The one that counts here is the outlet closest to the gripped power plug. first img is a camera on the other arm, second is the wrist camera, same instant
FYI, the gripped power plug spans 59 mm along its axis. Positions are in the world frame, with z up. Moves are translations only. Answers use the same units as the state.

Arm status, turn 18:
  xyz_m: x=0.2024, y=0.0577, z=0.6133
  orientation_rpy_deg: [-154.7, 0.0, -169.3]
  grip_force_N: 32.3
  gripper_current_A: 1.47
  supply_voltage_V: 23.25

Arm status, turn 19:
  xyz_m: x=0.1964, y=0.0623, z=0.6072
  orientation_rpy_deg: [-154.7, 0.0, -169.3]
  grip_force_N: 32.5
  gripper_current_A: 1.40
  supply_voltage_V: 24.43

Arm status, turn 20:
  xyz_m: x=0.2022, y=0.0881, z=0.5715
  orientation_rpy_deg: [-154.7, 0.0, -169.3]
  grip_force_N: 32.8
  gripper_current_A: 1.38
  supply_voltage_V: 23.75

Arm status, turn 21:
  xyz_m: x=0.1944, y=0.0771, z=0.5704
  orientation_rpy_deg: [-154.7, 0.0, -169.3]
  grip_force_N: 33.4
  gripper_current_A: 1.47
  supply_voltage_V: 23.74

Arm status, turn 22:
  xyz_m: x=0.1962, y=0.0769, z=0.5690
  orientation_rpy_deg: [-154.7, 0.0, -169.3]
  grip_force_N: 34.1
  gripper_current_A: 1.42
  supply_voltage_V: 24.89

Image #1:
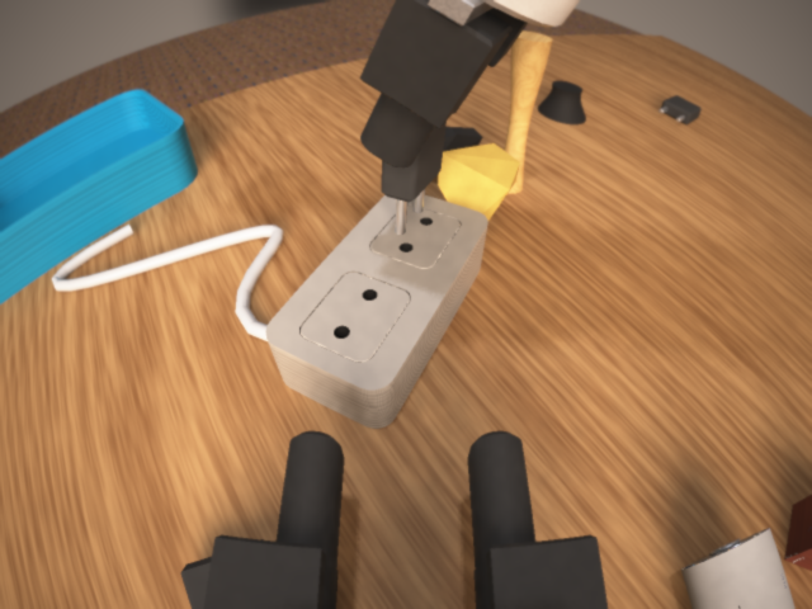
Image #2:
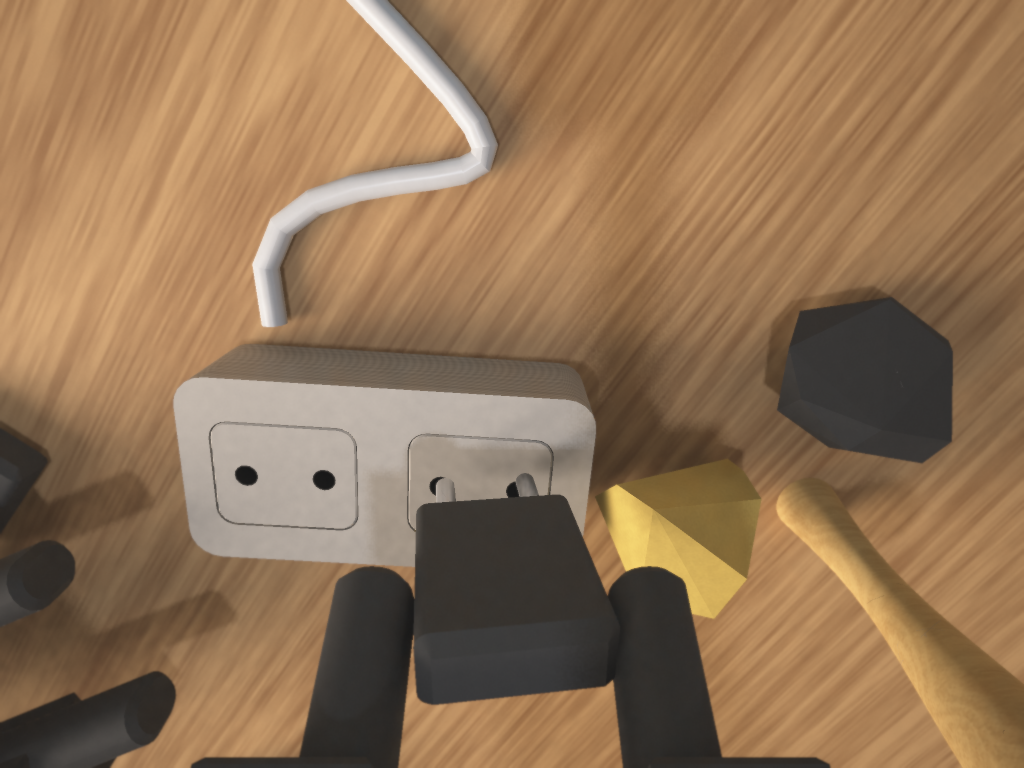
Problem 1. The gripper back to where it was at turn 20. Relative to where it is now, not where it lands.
x=0.0060, y=0.0112, z=0.0025
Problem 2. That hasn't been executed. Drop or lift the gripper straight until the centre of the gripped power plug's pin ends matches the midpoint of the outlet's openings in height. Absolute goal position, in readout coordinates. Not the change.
x=0.1962, y=0.0769, z=0.5650
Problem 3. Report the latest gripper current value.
1.42 A
